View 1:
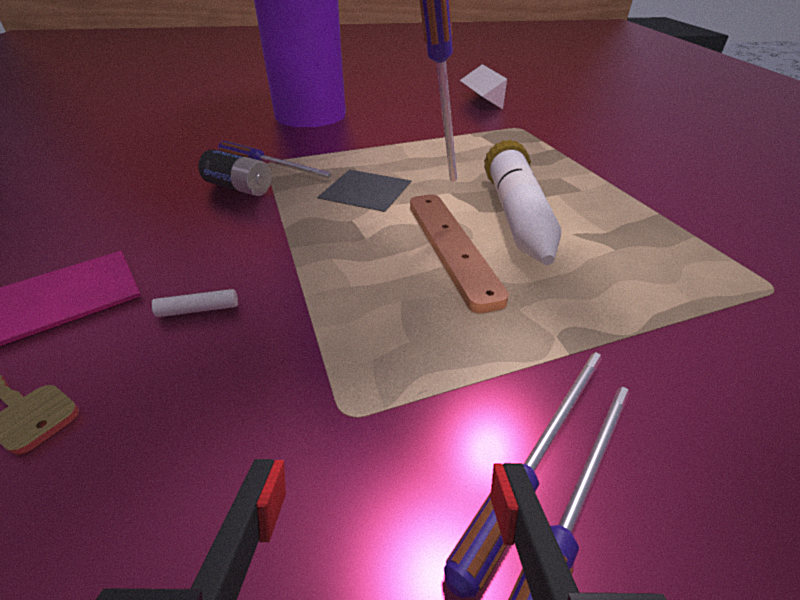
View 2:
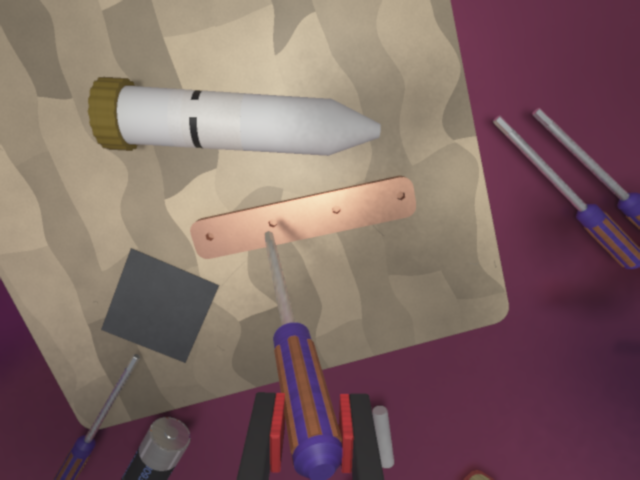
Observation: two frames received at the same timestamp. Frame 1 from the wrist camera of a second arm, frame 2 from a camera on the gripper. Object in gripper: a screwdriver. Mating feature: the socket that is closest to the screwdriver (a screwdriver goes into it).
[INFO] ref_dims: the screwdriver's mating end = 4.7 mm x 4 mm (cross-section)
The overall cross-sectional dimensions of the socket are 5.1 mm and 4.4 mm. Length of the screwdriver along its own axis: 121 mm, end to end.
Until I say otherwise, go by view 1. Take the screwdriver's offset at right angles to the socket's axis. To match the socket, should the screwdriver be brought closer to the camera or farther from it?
Farther
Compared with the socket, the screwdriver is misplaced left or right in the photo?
Right
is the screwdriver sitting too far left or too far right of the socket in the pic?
too far right
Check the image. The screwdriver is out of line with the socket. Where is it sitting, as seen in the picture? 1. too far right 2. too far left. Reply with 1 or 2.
1
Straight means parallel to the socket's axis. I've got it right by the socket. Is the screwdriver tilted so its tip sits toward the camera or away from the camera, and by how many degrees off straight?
Tip away from the camera, 14°
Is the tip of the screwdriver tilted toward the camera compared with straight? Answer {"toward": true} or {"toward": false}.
{"toward": false}
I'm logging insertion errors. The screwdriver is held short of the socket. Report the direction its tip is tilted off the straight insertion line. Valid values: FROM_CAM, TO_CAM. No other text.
FROM_CAM
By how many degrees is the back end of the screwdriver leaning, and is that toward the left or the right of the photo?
9°, toward the left.
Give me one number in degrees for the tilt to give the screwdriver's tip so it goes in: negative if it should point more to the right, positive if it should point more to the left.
+9°
